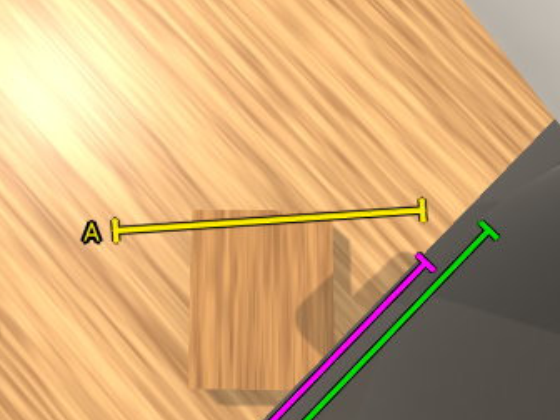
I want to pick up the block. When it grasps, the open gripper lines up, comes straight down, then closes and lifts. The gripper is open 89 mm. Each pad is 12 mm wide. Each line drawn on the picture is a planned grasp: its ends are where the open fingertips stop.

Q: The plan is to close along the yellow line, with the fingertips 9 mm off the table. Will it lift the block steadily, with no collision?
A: Yes.
